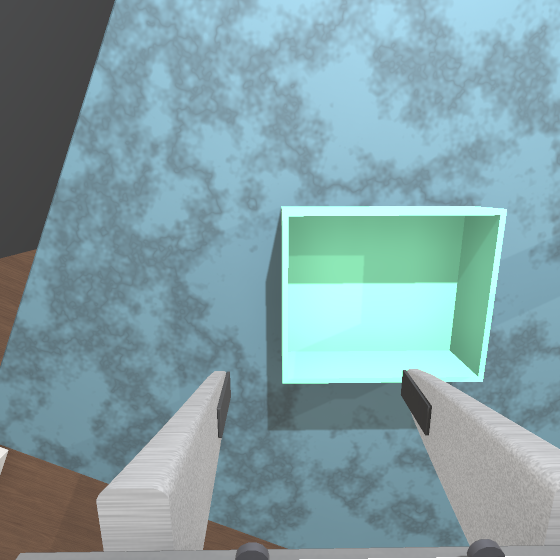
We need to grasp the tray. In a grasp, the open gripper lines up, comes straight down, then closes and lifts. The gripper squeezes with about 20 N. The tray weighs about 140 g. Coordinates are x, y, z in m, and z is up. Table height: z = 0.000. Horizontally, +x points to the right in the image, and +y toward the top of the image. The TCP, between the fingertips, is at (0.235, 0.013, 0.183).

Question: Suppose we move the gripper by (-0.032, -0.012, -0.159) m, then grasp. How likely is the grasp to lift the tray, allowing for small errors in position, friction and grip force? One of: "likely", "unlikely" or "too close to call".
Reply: likely

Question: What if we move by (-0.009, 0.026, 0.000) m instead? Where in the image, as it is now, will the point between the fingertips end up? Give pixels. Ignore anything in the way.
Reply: (290, 309)

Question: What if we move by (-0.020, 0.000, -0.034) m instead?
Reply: (260, 342)
